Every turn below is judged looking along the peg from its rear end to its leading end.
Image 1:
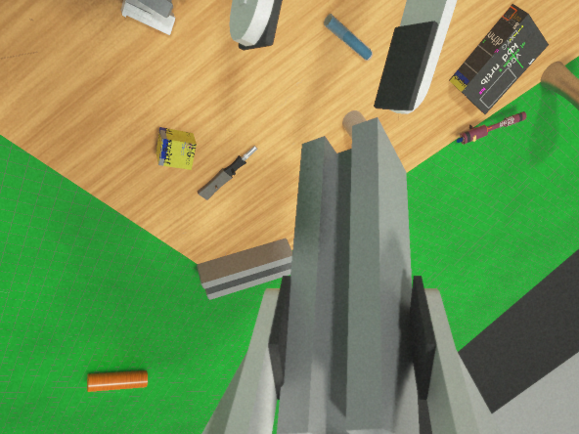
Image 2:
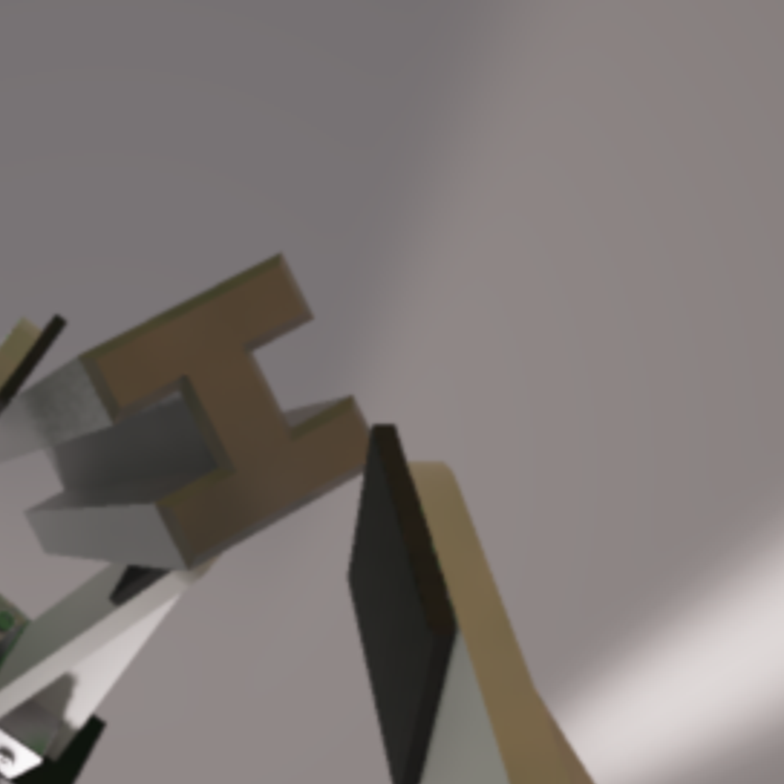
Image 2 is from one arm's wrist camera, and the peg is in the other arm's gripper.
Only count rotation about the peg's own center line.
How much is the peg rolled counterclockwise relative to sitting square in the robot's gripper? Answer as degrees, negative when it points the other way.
25

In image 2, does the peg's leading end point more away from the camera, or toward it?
toward
